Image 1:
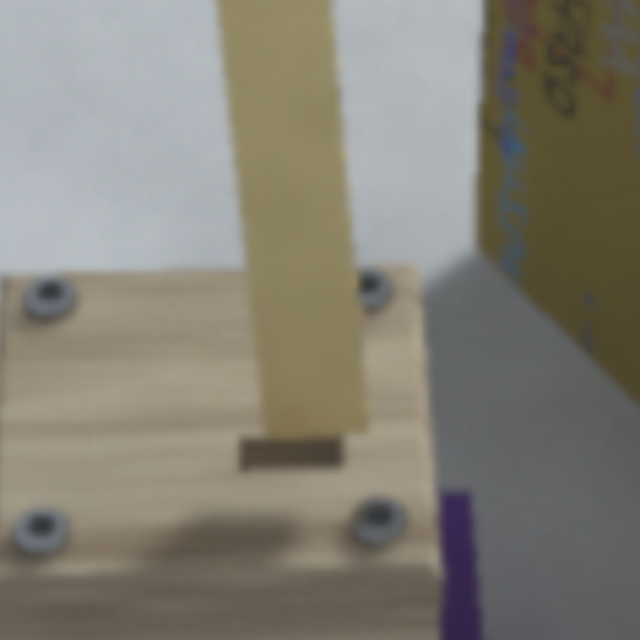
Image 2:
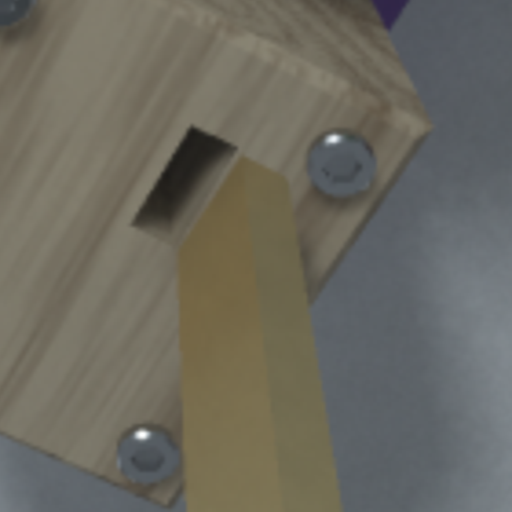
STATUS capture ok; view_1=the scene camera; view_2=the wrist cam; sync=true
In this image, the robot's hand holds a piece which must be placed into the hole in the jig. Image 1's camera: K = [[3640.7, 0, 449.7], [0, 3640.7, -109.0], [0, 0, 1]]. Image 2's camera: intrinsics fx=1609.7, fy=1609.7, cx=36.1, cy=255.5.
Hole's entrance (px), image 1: (292, 452)
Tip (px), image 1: (316, 423)
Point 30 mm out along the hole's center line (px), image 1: (290, 226)
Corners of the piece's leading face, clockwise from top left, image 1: (264, 411), (367, 404), (369, 435), (265, 443)
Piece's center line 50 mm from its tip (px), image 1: (277, 24)
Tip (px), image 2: (230, 213)
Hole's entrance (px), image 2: (183, 187)
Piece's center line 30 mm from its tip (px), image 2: (254, 456)
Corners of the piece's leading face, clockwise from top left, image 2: (241, 152), (287, 175), (221, 271), (176, 250)
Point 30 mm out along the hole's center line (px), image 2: (208, 385)
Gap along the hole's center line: 7 mm
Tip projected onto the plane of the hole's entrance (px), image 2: (224, 177)
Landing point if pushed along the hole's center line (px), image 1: (316, 470)
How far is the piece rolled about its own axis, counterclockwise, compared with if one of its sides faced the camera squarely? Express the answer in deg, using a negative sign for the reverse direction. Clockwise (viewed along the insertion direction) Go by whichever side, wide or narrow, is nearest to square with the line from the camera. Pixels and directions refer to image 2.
-35.5
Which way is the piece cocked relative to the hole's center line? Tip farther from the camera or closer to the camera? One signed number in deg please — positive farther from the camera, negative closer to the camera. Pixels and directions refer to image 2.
-3.1
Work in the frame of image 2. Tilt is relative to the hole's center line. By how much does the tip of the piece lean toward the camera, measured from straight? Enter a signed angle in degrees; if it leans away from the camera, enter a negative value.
3.1°
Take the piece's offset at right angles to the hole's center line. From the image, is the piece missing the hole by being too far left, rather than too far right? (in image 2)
No
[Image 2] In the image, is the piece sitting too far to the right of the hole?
Yes
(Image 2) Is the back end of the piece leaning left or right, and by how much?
Left, 2.3°
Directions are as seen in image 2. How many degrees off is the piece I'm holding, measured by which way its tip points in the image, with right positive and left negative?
2.3°
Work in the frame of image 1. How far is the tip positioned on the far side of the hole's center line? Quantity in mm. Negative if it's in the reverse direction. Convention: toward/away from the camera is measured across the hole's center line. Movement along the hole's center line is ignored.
-2
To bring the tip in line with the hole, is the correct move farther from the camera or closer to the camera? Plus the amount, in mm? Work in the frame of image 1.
Farther, 2 mm
